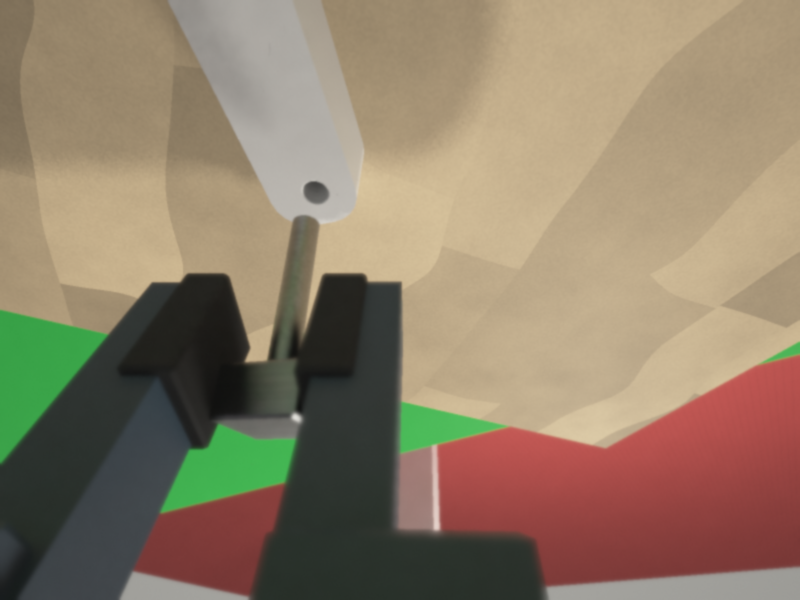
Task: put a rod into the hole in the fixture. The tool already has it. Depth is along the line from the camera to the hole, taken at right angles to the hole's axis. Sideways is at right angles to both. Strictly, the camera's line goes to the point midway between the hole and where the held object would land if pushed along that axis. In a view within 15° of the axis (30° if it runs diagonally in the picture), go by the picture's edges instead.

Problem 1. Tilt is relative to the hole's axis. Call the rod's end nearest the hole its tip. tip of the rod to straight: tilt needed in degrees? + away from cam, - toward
+12°

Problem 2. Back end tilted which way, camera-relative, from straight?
Away from the camera.

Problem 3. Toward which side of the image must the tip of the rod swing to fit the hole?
Right

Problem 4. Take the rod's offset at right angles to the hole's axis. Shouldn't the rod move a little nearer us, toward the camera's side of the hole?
No

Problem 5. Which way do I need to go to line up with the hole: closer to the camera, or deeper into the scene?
Deeper into the scene.
